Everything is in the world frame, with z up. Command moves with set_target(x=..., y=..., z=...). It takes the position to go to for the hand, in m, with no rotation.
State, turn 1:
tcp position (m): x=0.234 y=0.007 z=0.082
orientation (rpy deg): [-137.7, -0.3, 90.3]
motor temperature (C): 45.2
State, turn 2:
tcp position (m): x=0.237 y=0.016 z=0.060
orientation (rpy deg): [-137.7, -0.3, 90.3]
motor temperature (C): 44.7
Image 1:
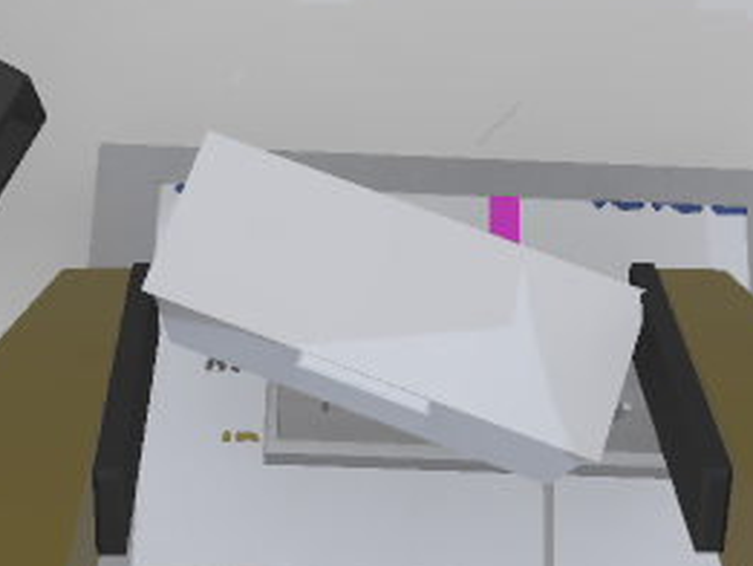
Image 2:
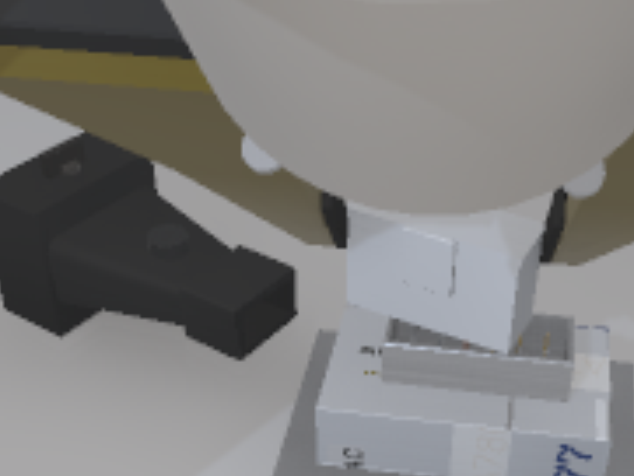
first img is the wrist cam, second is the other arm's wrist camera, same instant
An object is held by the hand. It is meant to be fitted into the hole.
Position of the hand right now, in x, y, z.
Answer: x=0.237 y=0.016 z=0.060
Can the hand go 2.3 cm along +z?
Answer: set_target(x=0.237, y=0.016, z=0.083)
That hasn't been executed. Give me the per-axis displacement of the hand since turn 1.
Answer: x=0.003 y=0.009 z=-0.022
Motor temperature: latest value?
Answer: 44.7 C
